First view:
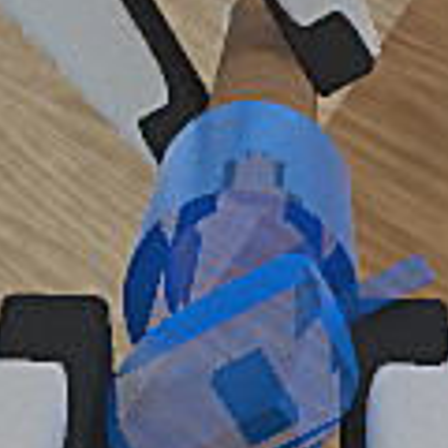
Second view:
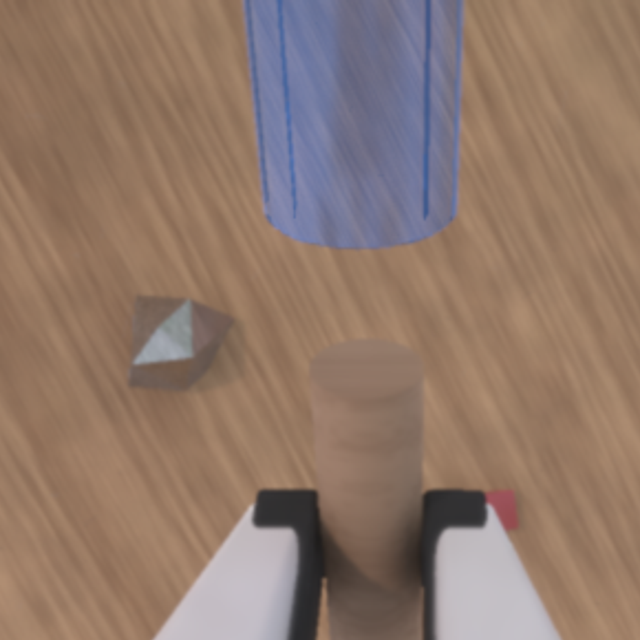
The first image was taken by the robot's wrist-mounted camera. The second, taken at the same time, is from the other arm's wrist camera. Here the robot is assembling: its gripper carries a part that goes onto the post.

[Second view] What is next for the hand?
It's lined up and straight, so guide it straight on.
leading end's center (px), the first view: [253, 195]
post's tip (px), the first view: [258, 150]
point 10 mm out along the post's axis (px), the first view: [254, 188]
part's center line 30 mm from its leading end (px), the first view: [234, 367]
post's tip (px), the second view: [366, 367]
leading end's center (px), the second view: [361, 210]
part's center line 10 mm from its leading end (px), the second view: [355, 46]
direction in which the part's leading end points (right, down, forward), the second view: [-0.01, 0.76, 0.64]
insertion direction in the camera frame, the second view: [-0.01, 0.76, 0.64]
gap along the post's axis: 12 mm
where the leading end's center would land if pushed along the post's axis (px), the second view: [366, 367]
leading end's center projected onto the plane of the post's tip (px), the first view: [258, 150]
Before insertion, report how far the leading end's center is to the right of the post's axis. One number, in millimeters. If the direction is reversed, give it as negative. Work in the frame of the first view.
0
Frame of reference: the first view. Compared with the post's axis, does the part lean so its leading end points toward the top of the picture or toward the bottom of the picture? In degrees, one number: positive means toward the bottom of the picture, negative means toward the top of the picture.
0
